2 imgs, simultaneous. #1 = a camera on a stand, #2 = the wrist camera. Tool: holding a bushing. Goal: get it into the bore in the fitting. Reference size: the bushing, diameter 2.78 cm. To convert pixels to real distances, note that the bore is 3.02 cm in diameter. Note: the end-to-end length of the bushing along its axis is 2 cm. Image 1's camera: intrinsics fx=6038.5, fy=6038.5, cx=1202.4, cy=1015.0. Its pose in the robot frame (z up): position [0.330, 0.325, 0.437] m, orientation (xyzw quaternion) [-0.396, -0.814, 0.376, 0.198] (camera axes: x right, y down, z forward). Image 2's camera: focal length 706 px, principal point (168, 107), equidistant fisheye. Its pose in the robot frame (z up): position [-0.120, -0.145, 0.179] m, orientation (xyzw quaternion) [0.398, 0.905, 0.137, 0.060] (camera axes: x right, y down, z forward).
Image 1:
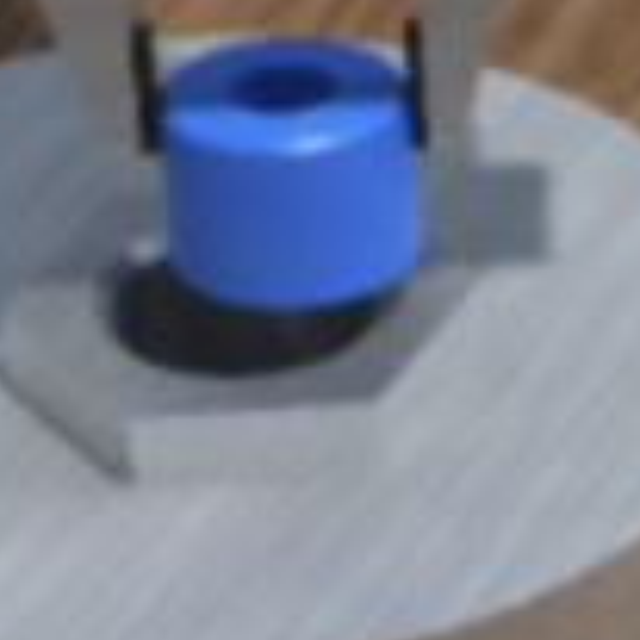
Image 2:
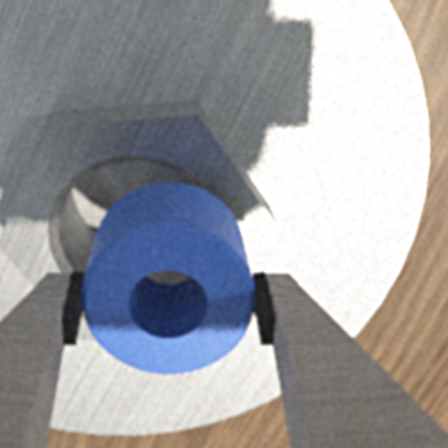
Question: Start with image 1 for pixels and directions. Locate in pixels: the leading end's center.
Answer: (295, 247)

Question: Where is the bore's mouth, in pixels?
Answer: (241, 295)

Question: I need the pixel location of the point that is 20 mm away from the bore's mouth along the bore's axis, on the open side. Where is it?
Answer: (228, 143)

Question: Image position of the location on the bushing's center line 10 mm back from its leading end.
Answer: (288, 168)

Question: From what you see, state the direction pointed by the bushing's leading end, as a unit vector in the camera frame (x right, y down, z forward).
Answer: [-0.01, 0.82, 0.58]

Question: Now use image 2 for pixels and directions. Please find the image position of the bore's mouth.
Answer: (135, 237)

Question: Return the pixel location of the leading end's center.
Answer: (169, 253)

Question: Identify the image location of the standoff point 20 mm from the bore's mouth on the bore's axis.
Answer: (129, 293)

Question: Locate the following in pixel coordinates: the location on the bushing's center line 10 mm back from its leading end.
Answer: (168, 277)

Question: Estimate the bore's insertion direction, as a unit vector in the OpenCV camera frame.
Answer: [0.00, -0.30, 0.96]

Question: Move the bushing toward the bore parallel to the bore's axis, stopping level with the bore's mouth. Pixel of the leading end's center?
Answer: (169, 238)

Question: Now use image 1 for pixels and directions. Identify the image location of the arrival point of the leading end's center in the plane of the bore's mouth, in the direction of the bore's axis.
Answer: (299, 294)

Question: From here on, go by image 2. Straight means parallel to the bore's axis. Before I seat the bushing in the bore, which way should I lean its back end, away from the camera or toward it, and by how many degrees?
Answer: Away from the camera, by 4.5 degrees.

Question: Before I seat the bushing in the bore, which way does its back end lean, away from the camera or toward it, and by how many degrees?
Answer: Toward the camera, by 4.5 degrees.

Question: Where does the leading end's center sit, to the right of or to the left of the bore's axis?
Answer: right

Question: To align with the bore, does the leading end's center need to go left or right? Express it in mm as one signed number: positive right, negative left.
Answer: -6.5

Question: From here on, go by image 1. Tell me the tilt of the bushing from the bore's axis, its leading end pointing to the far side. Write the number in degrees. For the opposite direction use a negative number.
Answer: -4.5

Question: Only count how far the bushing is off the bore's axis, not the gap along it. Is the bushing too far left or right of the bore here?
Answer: right
